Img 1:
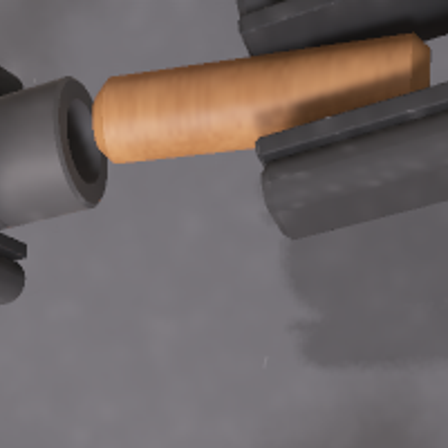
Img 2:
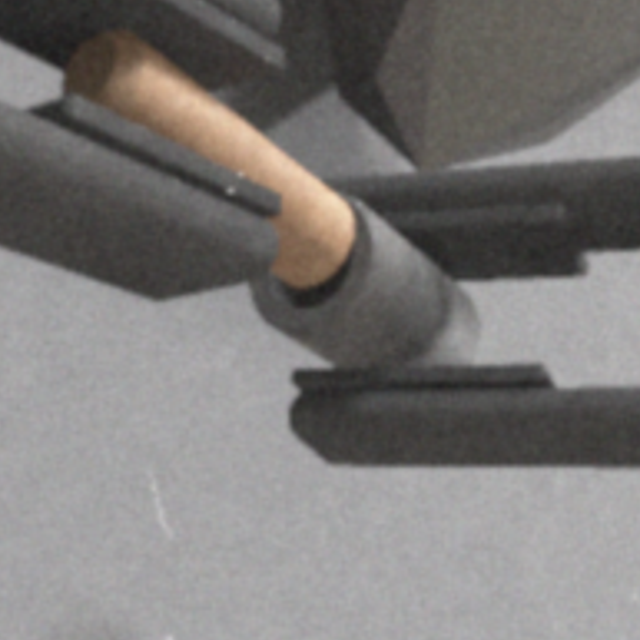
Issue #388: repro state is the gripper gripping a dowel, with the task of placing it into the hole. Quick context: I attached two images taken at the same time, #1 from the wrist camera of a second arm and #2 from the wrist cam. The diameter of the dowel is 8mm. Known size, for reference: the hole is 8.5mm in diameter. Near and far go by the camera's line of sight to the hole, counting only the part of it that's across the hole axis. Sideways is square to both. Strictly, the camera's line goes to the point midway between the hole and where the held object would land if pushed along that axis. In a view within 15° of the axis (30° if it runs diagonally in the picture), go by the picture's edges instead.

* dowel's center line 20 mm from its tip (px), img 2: (178, 139)
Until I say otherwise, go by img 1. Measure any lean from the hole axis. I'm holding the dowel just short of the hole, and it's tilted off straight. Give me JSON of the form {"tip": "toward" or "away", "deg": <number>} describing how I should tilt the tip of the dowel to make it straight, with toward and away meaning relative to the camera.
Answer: {"tip": "away", "deg": 4}
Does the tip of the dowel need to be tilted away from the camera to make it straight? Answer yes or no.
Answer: yes
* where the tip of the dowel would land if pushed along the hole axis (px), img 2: (339, 260)
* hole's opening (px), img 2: (310, 262)
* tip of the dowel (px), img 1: (100, 122)
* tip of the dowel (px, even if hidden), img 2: (323, 248)
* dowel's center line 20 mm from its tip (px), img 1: (308, 95)
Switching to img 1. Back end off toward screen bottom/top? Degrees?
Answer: Toward screen bottom, 7°
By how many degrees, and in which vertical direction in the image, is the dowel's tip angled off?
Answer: 7° up
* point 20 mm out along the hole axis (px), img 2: (190, 174)
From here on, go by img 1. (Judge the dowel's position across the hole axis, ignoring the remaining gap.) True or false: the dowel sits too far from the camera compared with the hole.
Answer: False
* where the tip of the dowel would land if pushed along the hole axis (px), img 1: (72, 130)
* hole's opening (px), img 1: (84, 142)
